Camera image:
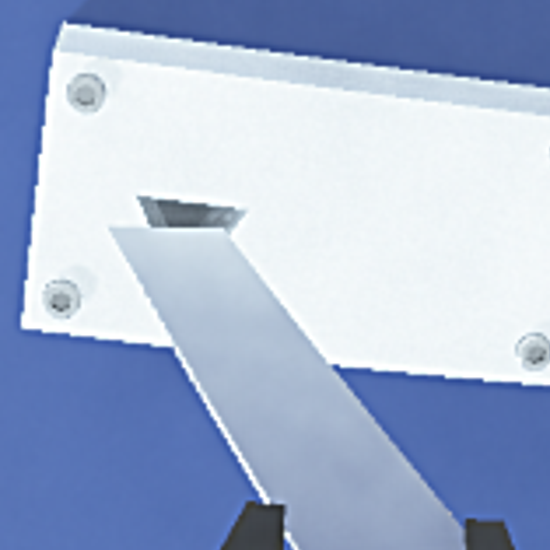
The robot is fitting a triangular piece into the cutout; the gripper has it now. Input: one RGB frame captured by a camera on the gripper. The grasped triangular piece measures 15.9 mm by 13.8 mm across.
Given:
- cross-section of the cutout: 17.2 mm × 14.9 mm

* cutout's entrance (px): [188, 233]
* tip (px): [162, 259]
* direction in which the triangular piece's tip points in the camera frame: [-0.37, -0.17, 0.91]
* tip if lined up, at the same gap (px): [192, 288]
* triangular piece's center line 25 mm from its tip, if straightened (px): [164, 319]
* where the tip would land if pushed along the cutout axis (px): [162, 207]
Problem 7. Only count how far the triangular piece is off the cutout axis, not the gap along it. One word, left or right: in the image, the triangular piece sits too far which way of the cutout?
left
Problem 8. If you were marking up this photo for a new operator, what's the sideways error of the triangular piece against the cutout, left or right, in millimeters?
Left, 3.8 mm
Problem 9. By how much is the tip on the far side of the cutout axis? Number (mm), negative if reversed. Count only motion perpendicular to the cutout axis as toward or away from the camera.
-4.3
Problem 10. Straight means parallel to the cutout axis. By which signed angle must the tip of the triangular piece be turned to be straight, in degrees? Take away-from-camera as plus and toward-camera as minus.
+3.1°
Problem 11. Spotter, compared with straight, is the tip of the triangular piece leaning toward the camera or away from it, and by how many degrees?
Toward the camera, 3.1°
